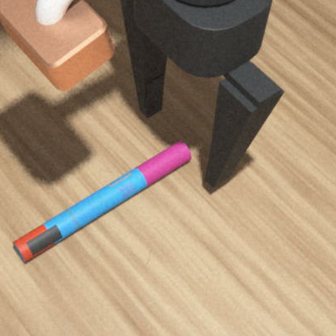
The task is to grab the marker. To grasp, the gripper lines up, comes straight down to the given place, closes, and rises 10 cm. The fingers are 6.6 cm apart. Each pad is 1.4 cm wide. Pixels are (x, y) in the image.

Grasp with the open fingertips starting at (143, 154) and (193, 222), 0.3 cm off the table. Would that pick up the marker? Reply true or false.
true
